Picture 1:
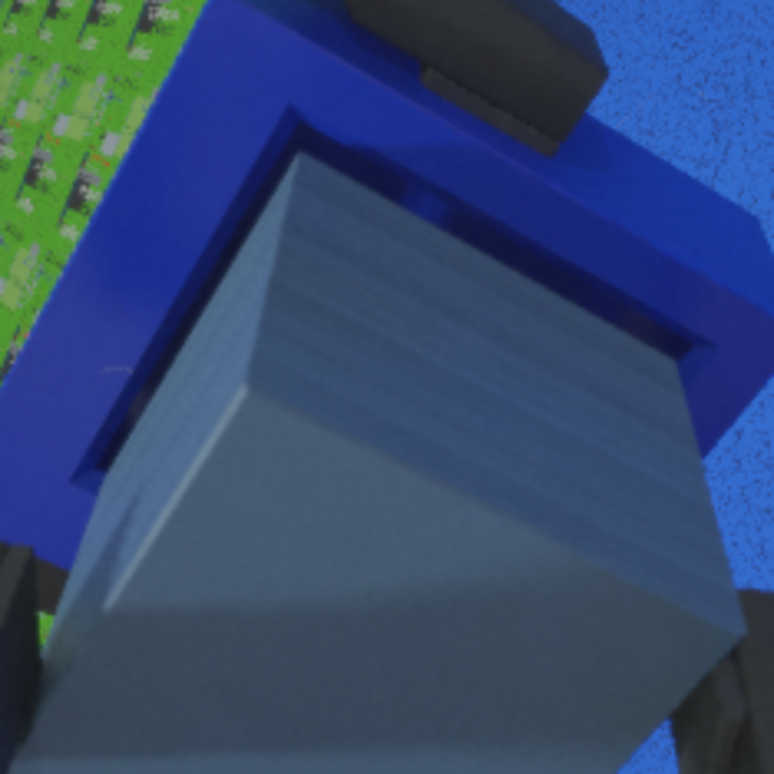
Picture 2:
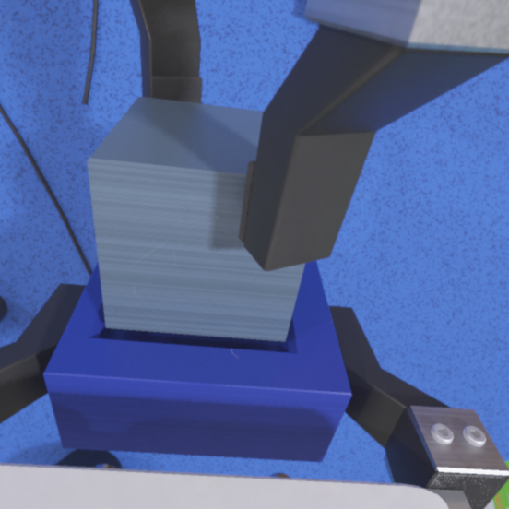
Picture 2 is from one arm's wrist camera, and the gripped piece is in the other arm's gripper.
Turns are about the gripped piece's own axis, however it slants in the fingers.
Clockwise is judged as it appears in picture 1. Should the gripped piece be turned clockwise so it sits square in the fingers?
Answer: No
